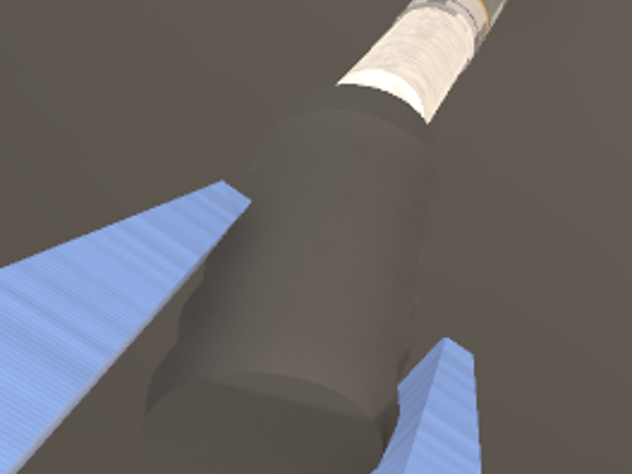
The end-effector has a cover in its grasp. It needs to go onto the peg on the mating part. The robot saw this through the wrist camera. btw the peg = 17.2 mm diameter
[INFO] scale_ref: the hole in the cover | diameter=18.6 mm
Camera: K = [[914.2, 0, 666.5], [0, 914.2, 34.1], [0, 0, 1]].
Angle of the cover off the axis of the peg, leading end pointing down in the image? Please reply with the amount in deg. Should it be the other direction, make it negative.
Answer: -16
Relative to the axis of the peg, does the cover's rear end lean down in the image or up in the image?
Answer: Down
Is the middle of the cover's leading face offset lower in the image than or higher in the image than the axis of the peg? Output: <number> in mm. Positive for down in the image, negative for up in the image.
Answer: -3.7
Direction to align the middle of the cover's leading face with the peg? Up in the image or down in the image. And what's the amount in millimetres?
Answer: 3.7 mm down
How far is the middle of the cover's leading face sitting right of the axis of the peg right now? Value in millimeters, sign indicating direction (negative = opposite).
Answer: 3.7
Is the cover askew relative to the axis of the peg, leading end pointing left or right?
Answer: Left
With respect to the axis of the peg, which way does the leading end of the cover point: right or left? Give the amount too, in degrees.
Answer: 4 deg left
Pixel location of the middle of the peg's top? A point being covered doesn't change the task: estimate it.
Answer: [373, 118]
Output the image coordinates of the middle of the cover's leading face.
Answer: [357, 144]
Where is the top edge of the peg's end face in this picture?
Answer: [369, 80]
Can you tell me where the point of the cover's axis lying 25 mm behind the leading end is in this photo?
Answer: [320, 266]
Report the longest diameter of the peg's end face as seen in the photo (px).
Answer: 83
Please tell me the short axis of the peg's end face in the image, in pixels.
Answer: 73
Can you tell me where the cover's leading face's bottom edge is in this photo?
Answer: [369, 201]
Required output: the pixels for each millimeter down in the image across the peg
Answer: 5.3
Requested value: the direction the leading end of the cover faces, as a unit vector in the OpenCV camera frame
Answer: [-0.09, -0.54, 0.84]
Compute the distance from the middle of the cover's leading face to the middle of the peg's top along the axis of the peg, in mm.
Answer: 19.6
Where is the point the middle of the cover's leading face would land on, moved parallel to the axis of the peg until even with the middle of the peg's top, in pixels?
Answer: [392, 98]
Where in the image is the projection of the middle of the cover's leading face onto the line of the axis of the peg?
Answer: [335, 166]
